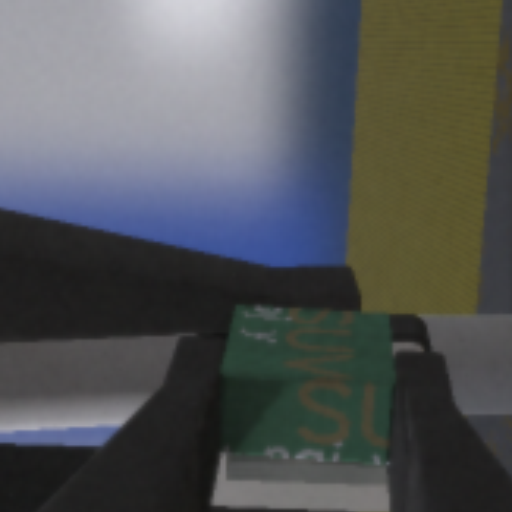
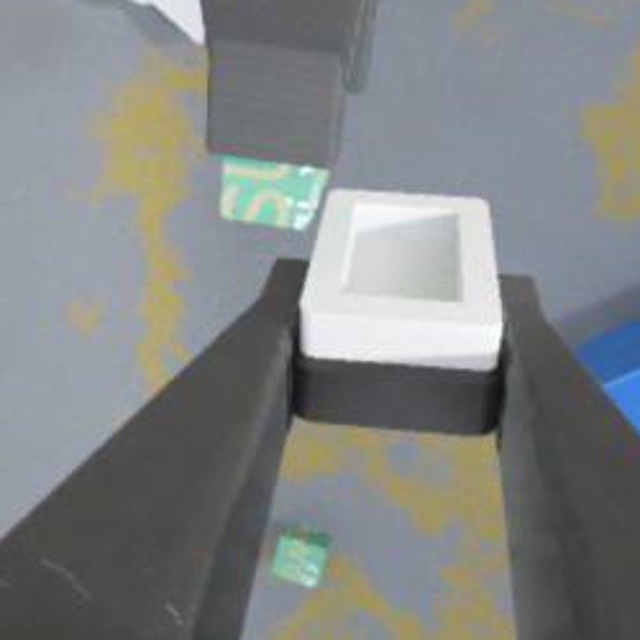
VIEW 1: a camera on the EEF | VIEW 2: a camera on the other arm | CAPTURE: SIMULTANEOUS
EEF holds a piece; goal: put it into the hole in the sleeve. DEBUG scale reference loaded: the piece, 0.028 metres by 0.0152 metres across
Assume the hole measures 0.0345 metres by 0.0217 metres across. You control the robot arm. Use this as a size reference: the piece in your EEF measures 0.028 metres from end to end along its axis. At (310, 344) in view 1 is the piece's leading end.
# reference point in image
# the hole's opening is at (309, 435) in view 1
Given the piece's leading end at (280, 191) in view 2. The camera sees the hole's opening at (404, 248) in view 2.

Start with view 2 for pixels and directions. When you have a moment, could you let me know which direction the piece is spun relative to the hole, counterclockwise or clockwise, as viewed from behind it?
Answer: Clockwise
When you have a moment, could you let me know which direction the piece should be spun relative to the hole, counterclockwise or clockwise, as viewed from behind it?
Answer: Counterclockwise
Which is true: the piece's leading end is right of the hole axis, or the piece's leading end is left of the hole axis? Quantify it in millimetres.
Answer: 23.9 mm left
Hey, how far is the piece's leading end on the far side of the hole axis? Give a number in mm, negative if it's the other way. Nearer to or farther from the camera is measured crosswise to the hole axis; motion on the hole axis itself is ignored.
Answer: 2.4
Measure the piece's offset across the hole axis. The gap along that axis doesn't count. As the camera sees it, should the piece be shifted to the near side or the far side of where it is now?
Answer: the near side
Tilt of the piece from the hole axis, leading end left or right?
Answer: Left
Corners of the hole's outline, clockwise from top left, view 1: (224, 384), (396, 388), (393, 486), (226, 480)
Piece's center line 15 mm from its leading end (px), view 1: (307, 382)
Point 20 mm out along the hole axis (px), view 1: (306, 485)
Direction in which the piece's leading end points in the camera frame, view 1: [0.10, -0.34, 0.93]
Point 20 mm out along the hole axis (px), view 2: (410, 152)
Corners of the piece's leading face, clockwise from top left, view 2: (260, 158), (327, 167), (303, 230), (225, 218)
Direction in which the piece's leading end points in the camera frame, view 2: [-0.10, 0.90, 0.43]
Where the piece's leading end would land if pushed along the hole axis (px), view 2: (281, 238)
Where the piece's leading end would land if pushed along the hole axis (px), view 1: (311, 325)
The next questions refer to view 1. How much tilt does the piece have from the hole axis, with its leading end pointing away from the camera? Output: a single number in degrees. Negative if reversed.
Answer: -4.1
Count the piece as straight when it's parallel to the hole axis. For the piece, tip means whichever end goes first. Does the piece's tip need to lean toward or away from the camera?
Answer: It needs to lean away from the camera.
